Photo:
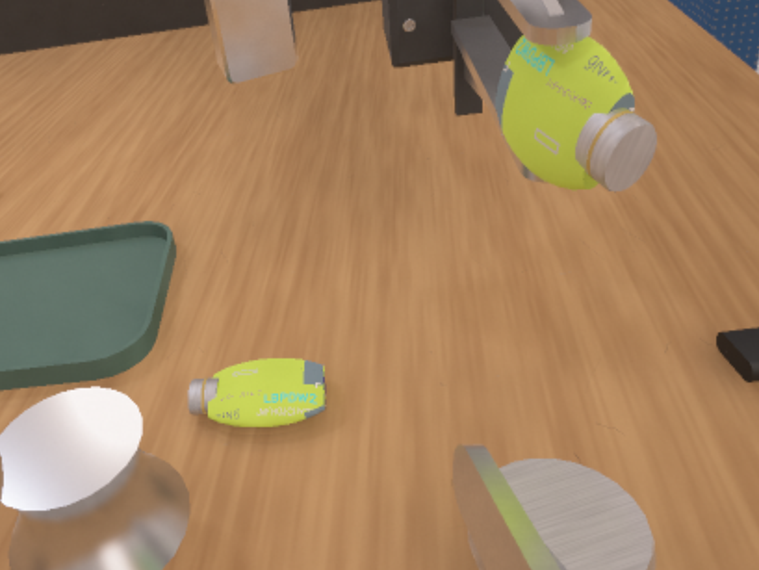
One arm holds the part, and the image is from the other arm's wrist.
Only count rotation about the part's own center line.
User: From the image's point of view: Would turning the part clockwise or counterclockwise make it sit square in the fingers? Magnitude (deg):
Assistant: Counterclockwise, 17°
